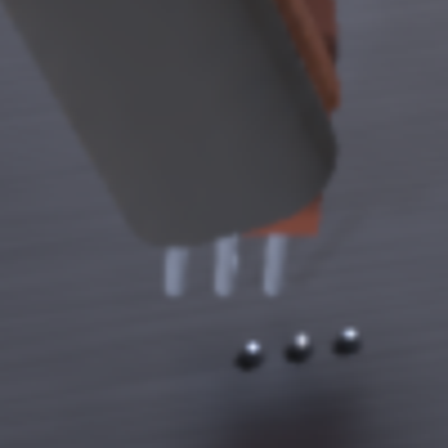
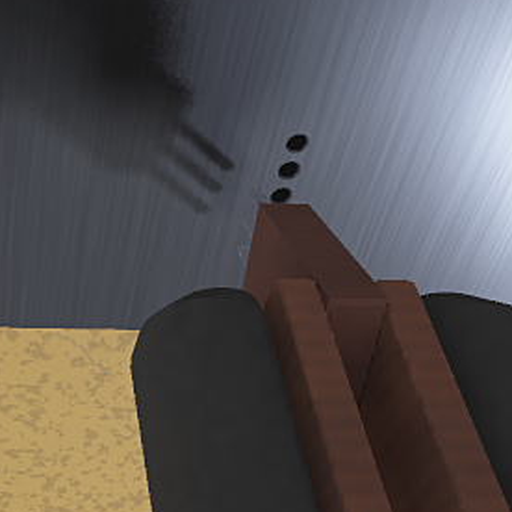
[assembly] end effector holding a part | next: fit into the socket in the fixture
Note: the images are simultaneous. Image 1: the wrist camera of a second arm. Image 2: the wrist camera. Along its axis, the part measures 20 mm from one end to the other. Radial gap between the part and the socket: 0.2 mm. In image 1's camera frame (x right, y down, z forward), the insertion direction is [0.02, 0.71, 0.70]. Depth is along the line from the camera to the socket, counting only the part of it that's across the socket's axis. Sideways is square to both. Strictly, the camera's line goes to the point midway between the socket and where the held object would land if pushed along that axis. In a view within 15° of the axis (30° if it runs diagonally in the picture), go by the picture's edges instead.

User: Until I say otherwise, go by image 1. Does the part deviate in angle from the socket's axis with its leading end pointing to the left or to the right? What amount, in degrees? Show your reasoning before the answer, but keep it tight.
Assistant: Leading end at (224, 288)
10 mm back along its center line: (235, 153)
If it were straight, that would be at (194, 156)
The difference has a component of 40.6 px to the right
At about 20.35 px/mm, that's 40.6 / 20.35 = 2.0 mm
Its tail end leans asin(2.0 / 10) = 12° that way, so its leading end points to the left
=> left, 12°
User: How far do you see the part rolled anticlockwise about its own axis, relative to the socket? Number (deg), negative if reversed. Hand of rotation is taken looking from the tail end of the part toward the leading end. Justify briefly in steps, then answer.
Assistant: Across its leading end, its midline runs from (166, 288) to (281, 288)
Matched to the socket, that would run from (166, 288) to (281, 287)
So it's rolled about 0°
=> 0
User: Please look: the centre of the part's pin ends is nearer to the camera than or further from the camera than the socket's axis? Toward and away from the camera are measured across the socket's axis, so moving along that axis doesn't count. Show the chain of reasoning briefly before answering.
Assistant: Image 1: leading end at (224, 288), socket at (297, 350)
Image 2: leading end at (248, 221), socket at (289, 170)
Let g be the gap along the axis, d the offset away from image 1's camera, and s the offset to the right in image 1
s ≈ -3.0 mm
In image 1 it looks 4.0 mm out along the axis: 0.65 g + 0.76 d + 0.01 s = 4.0
In image 2 it looks 2.3 mm out along the axis: 0.63 g - 0.37 d - 0.68 s = 2.3
Solving: g = 2.3 mm, d = 3.3 mm
=> further
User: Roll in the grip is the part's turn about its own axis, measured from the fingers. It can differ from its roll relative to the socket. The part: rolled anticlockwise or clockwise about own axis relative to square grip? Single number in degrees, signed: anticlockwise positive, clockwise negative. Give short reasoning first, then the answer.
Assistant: Across its leading end, its midline runs from (166, 288) to (281, 288)
Square in the fingers, that would run from (166, 288) to (281, 288)
So it's rolled about 0°
=> 0
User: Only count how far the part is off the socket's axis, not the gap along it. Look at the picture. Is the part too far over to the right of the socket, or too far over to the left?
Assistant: left
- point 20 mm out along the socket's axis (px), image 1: (242, 79)
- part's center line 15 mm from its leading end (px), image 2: (317, 321)
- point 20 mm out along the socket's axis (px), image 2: (383, 351)
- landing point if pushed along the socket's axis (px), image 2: (241, 204)
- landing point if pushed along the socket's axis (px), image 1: (230, 316)
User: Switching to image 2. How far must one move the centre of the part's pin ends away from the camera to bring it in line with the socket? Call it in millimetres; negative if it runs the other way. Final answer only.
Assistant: -1.3
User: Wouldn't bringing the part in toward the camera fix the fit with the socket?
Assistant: Yes
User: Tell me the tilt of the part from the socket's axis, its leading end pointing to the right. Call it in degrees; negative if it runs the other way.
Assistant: -6
